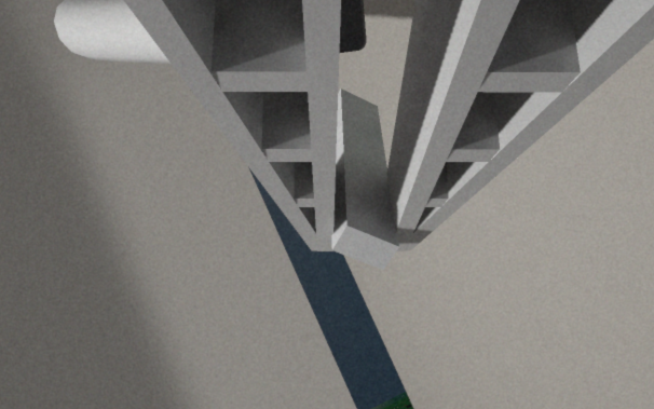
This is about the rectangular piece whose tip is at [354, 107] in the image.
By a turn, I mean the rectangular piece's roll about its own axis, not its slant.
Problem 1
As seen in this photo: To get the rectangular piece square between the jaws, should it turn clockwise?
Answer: No

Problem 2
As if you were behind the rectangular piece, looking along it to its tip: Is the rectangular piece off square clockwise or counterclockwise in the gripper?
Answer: Clockwise
